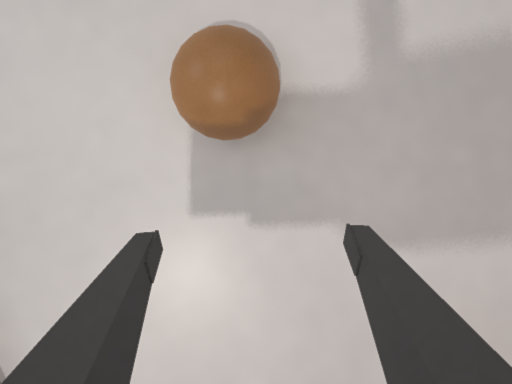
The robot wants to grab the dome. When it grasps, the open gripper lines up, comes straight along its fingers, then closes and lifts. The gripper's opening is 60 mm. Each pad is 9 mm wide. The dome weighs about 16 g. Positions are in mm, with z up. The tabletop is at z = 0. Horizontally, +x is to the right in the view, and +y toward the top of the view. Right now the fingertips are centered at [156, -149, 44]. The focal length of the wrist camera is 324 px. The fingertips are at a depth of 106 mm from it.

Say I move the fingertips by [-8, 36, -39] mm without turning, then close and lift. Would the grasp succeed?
No

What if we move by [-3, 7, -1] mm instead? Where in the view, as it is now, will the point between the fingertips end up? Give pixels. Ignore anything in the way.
[244, 213]

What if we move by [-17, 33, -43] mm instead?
[214, 135]
